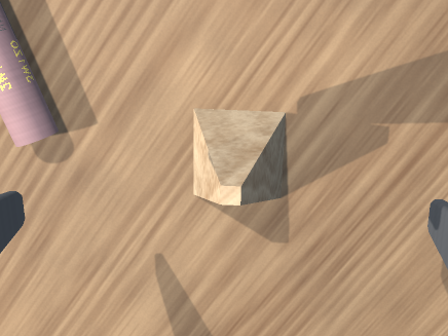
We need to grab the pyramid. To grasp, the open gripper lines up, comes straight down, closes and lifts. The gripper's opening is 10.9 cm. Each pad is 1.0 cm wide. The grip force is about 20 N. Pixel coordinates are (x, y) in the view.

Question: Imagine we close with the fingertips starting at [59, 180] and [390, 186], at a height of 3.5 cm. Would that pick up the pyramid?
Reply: Yes
